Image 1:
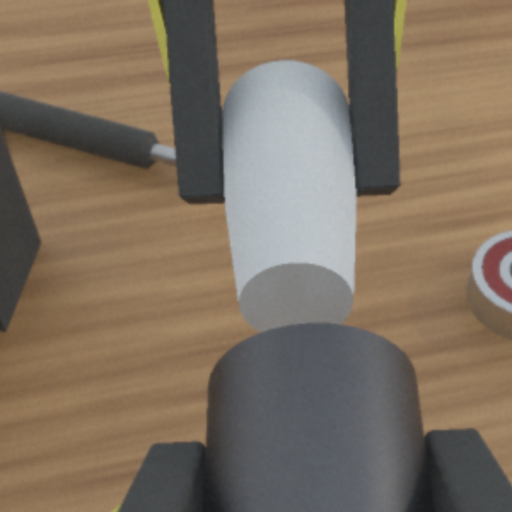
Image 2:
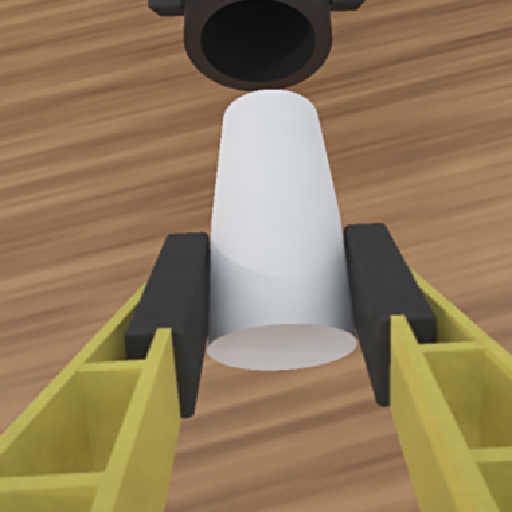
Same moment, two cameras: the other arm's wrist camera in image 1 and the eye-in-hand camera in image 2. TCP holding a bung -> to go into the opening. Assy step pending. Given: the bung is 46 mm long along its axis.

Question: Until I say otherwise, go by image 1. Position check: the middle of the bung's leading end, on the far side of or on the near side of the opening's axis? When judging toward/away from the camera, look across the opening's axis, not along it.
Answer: far side

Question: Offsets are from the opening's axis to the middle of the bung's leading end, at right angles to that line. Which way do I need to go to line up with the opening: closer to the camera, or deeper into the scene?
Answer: Closer to the camera.

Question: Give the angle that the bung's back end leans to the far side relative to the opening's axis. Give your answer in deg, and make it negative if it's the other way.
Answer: 0

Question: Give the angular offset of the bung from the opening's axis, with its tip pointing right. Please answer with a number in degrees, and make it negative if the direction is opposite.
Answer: 1

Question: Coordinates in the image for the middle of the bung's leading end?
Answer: (296, 303)

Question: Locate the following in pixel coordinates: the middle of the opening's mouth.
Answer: (313, 390)

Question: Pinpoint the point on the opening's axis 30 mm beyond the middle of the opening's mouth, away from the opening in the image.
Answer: (306, 241)

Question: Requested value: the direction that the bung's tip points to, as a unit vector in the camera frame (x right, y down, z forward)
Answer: [0.07, 0.84, -0.54]

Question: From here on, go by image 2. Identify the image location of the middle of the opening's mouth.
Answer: (258, 43)

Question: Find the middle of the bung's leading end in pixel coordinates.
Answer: (270, 120)

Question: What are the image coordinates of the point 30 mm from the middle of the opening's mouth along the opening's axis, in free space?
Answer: (261, 167)

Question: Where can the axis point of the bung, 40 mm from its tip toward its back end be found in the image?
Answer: (280, 315)

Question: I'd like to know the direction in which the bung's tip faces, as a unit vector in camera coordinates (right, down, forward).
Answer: [-0.06, -0.89, 0.46]

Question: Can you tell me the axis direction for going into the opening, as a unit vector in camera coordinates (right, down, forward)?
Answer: [-0.04, -0.89, 0.46]

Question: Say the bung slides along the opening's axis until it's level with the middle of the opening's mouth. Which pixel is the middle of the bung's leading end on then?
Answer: (268, 49)

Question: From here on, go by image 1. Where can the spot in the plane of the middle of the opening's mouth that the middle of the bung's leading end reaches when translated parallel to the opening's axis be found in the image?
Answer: (299, 397)
